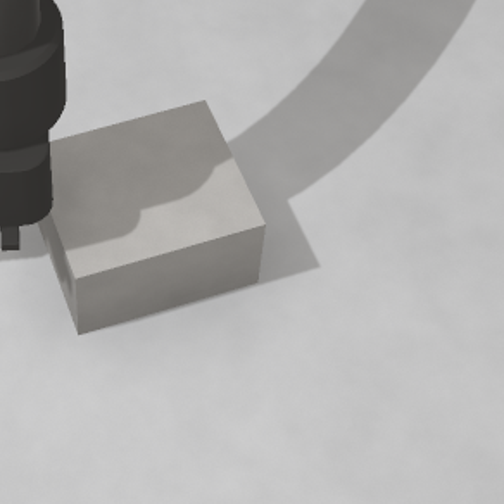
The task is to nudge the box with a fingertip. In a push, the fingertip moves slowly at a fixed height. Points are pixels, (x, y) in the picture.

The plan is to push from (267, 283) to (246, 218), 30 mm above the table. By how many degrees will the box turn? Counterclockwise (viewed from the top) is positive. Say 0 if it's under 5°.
23
